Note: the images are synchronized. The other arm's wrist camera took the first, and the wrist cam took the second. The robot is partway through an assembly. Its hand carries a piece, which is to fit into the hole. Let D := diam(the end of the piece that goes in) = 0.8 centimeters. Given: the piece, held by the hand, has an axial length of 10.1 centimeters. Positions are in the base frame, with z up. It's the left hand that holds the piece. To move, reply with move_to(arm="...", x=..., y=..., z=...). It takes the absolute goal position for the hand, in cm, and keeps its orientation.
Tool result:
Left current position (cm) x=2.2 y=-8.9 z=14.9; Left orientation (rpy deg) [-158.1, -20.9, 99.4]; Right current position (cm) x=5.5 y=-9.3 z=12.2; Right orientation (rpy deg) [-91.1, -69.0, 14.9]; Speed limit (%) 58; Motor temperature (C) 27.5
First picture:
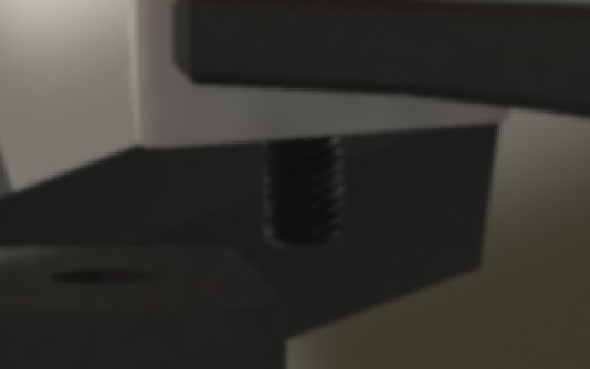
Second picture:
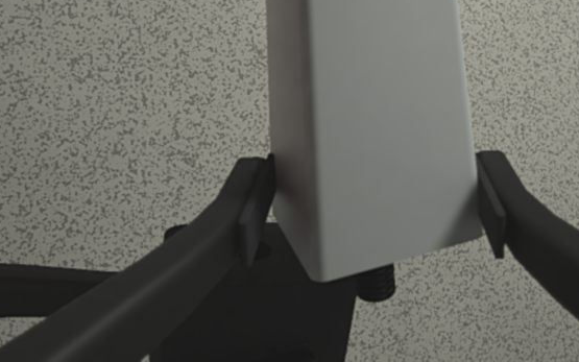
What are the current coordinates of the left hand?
x=2.2 y=-8.9 z=14.9
